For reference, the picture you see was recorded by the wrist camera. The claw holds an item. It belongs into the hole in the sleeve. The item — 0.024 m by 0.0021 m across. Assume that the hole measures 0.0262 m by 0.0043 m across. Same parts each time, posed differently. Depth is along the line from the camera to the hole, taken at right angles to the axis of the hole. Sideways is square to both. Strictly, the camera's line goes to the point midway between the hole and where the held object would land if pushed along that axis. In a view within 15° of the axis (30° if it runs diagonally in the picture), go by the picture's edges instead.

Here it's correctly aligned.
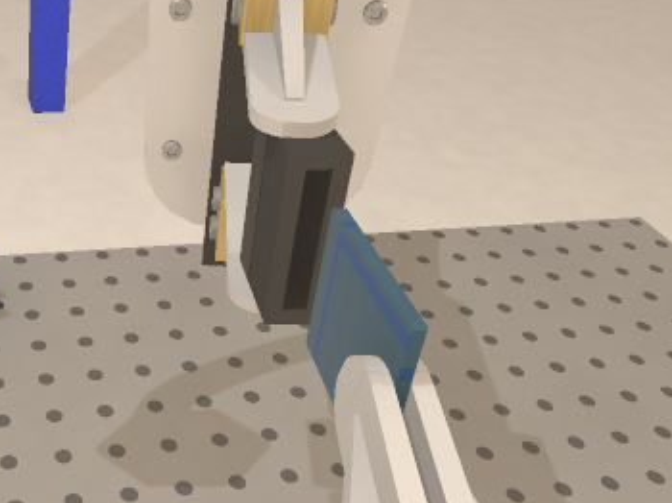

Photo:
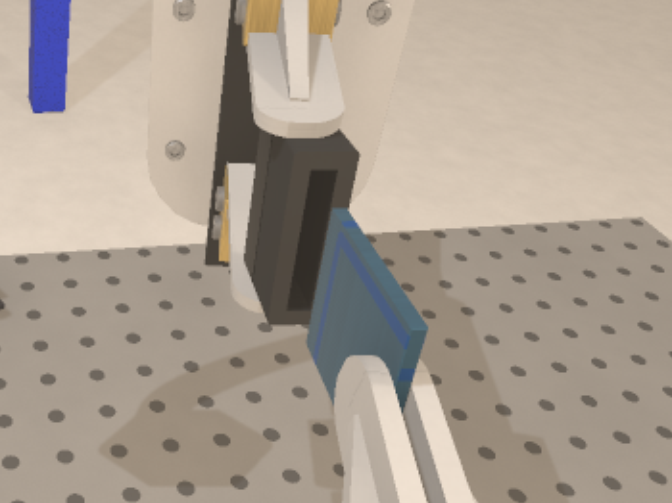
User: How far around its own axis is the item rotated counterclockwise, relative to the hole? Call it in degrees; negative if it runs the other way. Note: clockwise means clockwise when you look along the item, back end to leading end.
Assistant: 0

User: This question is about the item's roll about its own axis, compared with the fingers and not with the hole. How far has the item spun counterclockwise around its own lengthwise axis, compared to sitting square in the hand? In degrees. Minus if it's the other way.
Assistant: 0
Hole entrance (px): (310, 244)
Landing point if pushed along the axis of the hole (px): (306, 244)

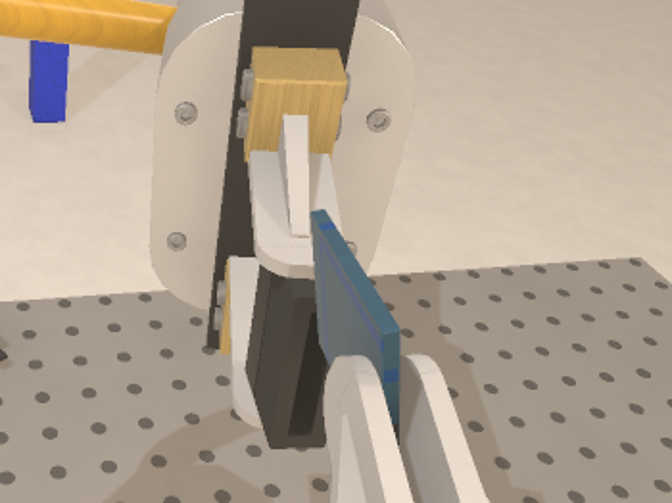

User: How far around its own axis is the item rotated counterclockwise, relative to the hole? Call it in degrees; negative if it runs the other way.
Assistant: +13

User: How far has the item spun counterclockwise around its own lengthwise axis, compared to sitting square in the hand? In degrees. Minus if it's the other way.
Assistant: +13
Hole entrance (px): (311, 378)
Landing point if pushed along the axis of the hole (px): (320, 278)

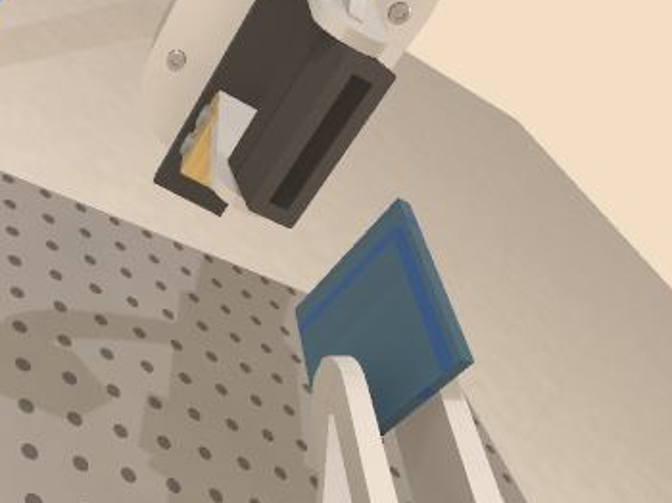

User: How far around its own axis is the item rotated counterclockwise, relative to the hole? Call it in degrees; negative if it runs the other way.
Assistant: 0

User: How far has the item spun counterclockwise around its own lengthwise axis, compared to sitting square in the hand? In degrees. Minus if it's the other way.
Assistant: -26
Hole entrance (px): (318, 145)
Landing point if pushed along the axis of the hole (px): (297, 175)

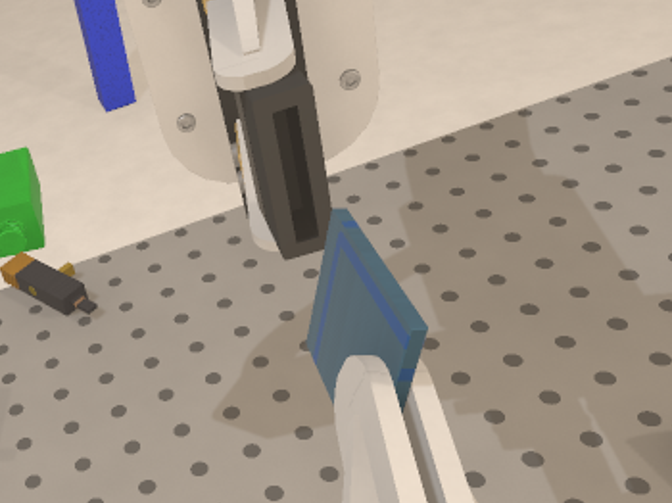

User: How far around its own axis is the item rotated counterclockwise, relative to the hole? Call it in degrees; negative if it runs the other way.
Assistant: -18

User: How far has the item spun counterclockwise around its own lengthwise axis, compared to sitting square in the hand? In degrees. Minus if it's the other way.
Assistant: 0
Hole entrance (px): (296, 178)
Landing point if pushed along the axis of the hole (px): (284, 204)

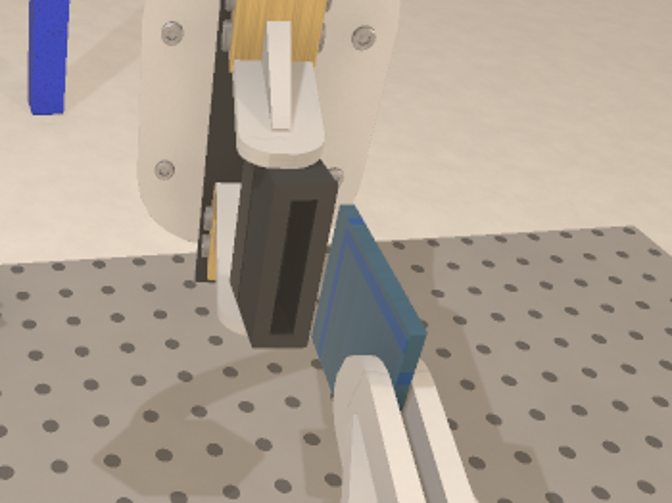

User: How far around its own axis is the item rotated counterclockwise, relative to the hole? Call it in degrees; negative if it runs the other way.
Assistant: 0

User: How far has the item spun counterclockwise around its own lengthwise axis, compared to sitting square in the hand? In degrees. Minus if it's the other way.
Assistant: 0
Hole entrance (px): (292, 271)
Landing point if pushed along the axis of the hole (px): (311, 239)

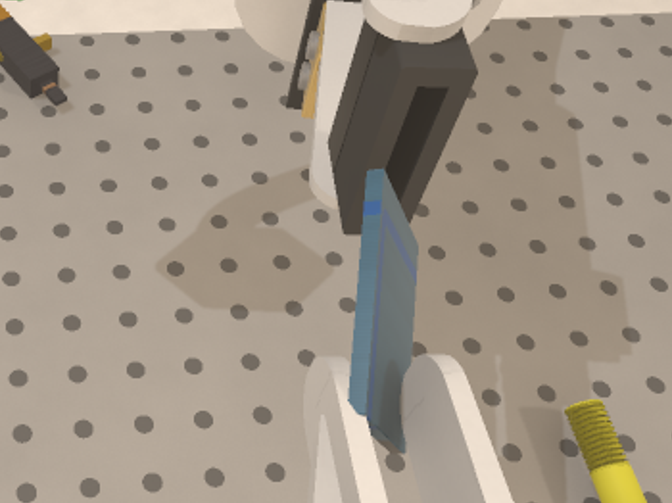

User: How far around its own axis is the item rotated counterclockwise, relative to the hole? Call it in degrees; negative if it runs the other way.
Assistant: +29

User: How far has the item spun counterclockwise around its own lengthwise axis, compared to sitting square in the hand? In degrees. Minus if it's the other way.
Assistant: +32
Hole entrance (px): (403, 161)
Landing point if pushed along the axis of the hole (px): (379, 143)

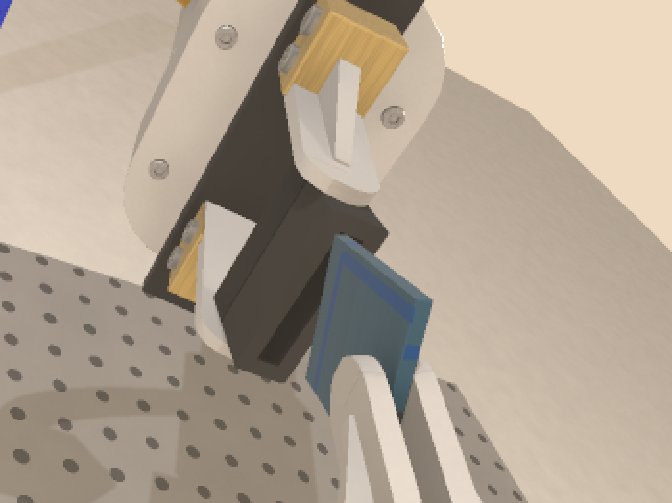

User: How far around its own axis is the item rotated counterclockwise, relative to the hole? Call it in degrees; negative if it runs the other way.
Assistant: +18

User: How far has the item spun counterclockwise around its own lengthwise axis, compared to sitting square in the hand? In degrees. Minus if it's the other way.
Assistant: -5
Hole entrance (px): (307, 303)
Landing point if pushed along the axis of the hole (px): (316, 291)
